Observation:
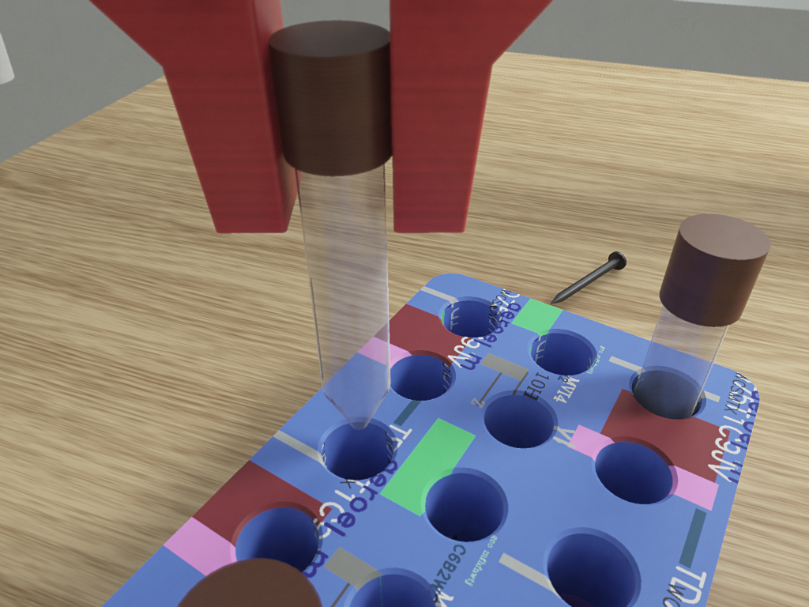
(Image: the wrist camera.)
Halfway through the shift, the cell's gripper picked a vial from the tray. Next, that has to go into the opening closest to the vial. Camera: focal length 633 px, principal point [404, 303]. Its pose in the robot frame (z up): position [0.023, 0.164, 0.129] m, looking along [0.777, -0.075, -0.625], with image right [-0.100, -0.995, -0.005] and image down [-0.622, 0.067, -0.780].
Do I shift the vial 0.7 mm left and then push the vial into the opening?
Yes. It's already straight, so go ahead.
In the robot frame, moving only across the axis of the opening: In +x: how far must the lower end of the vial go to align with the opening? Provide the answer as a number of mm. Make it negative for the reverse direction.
-0.6
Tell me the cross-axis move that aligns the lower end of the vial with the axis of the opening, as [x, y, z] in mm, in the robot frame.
[-0.6, 0.7, 0.0]
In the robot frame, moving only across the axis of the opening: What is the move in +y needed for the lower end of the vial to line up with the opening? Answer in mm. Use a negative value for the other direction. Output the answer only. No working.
0.7
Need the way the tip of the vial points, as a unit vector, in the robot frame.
[0.00, 0.00, -1.00]
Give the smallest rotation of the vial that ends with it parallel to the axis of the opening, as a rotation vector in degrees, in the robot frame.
[0, 0, 0]
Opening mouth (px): [357, 447]
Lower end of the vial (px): [359, 423]
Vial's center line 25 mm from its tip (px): [351, 321]
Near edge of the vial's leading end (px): [359, 429]
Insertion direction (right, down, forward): [0.01, 0.78, 0.63]
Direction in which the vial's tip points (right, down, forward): [0.00, 0.78, 0.63]
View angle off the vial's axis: 41°
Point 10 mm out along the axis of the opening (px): [354, 412]
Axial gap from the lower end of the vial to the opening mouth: 6.2 mm
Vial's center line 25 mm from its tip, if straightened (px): [351, 321]
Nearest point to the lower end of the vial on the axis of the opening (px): [355, 426]
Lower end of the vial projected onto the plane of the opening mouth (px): [360, 444]
